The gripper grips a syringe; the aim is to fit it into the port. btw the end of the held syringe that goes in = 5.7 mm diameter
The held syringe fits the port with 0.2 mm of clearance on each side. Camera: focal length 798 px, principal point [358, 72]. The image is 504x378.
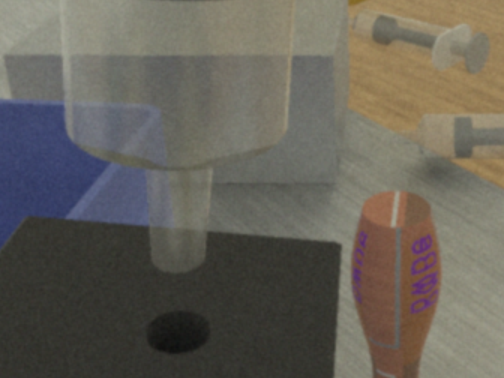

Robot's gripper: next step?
It's lined up and straight, so slide it straight in.
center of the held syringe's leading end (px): [178, 257]
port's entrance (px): [178, 331]
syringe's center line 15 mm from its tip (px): [180, 104]
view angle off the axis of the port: 51°
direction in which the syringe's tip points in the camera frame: [-0.09, 0.93, 0.36]
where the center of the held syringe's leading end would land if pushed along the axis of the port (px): [177, 332]
